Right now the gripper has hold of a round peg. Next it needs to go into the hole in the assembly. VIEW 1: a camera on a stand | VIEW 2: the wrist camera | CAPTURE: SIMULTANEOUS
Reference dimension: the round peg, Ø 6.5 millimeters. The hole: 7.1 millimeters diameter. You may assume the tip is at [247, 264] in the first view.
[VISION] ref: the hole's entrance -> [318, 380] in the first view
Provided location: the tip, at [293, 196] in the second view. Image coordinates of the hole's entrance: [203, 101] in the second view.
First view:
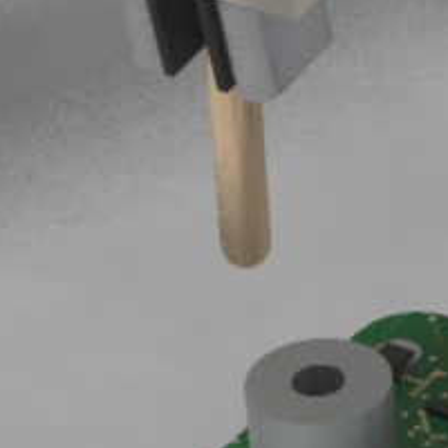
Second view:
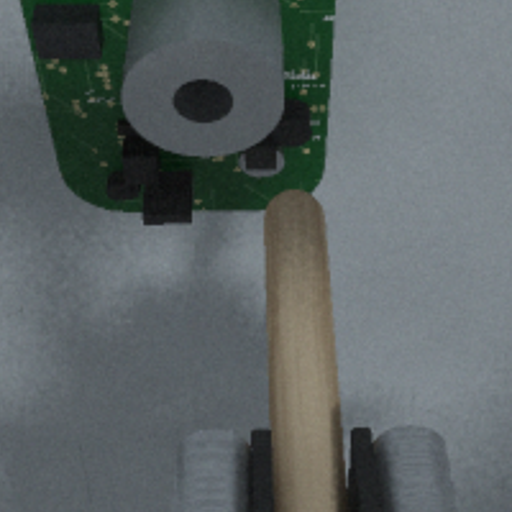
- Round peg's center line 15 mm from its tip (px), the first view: [240, 163]
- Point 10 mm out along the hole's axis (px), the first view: [313, 316]
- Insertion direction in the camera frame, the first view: [0.03, 0.87, 0.49]
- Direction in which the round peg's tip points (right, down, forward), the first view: [0.01, 0.89, 0.46]
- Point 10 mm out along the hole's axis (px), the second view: [201, 164]
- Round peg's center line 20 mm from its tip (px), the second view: [302, 364]
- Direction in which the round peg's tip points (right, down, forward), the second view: [-0.02, -0.76, 0.65]
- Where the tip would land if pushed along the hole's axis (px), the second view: [288, 100]
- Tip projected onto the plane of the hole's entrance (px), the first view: [256, 358]

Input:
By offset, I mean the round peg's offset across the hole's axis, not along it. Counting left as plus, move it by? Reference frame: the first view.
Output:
-7.7 mm

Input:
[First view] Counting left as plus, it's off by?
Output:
7.7 mm

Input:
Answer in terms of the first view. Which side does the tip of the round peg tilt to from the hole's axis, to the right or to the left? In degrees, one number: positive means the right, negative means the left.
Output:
-1

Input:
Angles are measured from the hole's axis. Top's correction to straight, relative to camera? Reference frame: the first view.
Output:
2° toward the camera.

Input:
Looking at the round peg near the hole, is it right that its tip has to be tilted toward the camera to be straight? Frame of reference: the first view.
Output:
No

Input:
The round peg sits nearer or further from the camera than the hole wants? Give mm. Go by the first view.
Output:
Further, 6.3 mm.

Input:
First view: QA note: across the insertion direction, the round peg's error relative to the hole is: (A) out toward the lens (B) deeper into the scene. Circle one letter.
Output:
B
